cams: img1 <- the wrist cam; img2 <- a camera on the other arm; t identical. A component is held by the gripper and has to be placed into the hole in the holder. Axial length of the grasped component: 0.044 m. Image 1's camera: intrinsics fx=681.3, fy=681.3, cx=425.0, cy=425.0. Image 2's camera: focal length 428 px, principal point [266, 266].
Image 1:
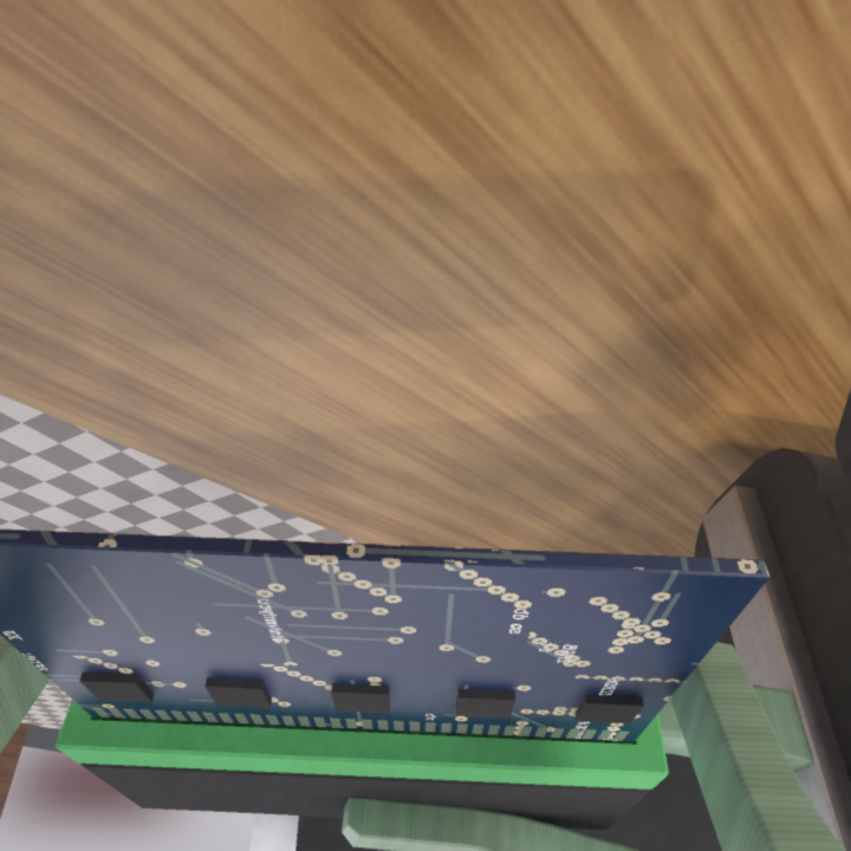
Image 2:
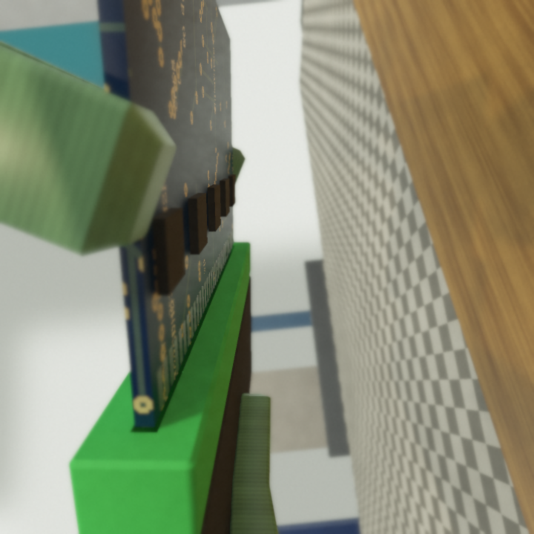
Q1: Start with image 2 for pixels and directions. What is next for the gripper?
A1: It's lined up and straight, so push it straight in.
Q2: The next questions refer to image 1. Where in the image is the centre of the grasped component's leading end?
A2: [362, 722]
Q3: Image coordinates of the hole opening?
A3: [362, 723]
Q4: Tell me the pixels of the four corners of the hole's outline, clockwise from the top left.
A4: [102, 703], [627, 726], [630, 744], [96, 720]
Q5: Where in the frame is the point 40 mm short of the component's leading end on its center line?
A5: [334, 573]
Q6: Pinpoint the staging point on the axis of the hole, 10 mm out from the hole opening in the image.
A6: [357, 697]
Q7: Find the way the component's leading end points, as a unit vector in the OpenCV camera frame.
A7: [-0.01, 0.65, 0.76]
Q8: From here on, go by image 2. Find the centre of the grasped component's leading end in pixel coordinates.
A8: [209, 289]
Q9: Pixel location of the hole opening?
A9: [209, 290]
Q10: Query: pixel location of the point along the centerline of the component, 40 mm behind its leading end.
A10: [200, 4]
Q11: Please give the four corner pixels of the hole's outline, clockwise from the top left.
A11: [226, 244], [235, 244], [160, 425], [133, 425]
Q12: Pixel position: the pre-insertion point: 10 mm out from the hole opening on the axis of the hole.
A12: [207, 228]
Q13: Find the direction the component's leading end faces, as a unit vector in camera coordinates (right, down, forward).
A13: [0.00, 0.96, 0.26]
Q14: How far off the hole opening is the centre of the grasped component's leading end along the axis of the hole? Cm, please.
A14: 0.02 cm
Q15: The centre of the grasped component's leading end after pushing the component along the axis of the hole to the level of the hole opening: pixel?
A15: [209, 290]
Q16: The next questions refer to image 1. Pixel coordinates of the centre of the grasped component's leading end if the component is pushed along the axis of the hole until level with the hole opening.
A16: [362, 723]
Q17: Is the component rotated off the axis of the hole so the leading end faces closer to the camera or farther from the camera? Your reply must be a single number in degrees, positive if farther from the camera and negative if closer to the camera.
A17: 0
